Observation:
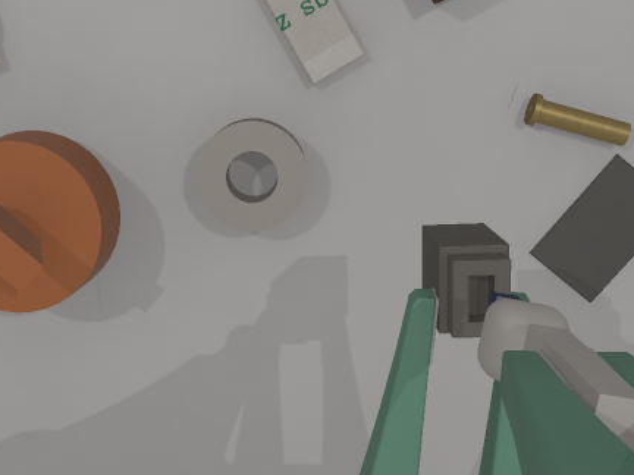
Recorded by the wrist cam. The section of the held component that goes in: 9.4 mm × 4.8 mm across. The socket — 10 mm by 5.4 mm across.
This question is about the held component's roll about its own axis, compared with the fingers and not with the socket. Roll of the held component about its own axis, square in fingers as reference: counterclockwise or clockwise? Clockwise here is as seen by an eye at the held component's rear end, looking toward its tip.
clockwise
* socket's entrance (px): (482, 299)
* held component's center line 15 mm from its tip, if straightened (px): (517, 338)
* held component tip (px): (498, 316)
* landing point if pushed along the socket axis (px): (481, 295)
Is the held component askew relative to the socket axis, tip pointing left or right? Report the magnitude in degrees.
1° left
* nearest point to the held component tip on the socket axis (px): (499, 321)
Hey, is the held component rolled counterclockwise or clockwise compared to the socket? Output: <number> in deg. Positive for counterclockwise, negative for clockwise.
-12
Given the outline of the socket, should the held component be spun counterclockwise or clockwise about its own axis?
counterclockwise
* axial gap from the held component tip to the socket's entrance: 16.6 mm
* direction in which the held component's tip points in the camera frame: [0.02, -0.21, 0.98]
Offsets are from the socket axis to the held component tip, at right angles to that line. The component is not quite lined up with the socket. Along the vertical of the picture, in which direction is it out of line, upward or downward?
Upward
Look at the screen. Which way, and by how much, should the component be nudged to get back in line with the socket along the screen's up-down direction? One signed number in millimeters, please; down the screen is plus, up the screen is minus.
+0.9 mm
